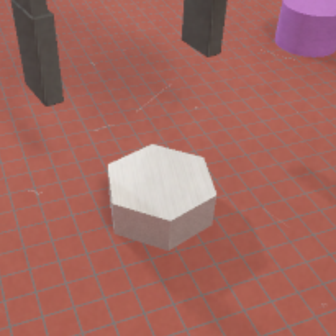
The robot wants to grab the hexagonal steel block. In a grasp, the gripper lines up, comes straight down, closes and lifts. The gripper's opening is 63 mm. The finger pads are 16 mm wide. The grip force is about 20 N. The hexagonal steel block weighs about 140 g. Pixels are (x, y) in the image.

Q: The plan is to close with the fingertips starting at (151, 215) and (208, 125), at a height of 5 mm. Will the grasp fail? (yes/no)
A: yes
